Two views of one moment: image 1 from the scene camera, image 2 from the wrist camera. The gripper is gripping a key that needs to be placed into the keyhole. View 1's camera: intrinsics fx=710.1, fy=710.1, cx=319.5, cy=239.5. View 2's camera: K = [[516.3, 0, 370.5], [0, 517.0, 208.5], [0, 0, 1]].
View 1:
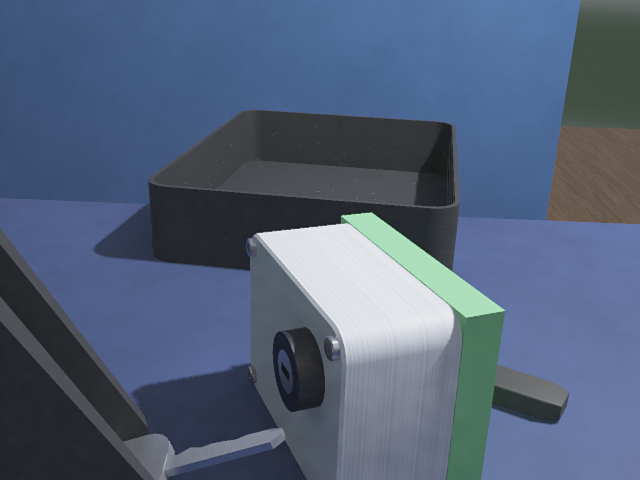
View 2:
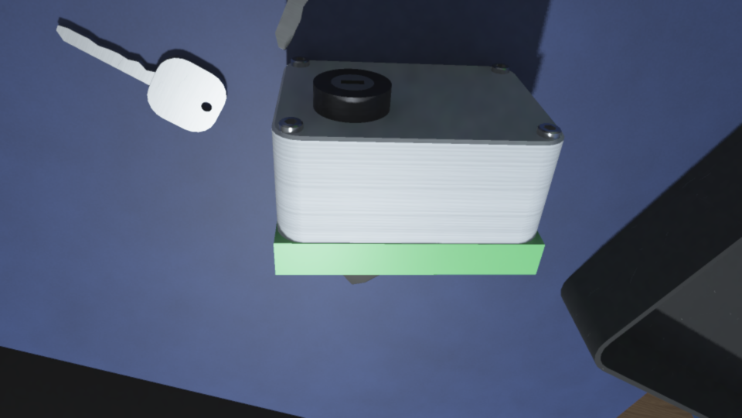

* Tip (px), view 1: (283, 433)
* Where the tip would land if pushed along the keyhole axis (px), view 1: (310, 427)
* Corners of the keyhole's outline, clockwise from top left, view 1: (281, 361), (289, 373), (289, 382), (281, 369)
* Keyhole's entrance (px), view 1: (285, 371)
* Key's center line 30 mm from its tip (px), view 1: (176, 462)
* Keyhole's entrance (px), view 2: (352, 82)
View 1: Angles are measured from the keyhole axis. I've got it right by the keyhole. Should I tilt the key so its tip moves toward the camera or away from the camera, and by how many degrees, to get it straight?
Tip away from the camera, 31.7°
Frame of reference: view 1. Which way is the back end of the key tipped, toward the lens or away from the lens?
Away from the lens
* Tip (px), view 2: (281, 48)
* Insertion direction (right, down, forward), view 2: [-0.06, 0.82, 0.57]
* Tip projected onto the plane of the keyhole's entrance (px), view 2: (282, 74)
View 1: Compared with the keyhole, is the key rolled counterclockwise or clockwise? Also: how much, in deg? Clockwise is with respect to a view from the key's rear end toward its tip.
Clockwise, 1.1 deg
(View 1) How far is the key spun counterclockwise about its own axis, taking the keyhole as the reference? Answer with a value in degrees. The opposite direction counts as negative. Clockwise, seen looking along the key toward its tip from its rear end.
-1.1
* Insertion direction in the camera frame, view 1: [0.93, -0.11, 0.36]
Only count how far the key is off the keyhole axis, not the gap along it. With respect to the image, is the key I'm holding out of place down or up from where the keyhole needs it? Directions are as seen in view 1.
down
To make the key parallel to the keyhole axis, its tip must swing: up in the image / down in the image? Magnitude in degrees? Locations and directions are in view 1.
Down, 4.0 deg
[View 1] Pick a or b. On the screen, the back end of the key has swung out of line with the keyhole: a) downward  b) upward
a
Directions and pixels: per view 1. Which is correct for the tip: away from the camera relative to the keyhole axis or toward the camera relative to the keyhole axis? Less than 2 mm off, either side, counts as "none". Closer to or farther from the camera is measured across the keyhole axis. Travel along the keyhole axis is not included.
Toward
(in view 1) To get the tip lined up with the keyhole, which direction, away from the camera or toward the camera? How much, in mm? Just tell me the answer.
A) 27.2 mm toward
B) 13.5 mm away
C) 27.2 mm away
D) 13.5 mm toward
B
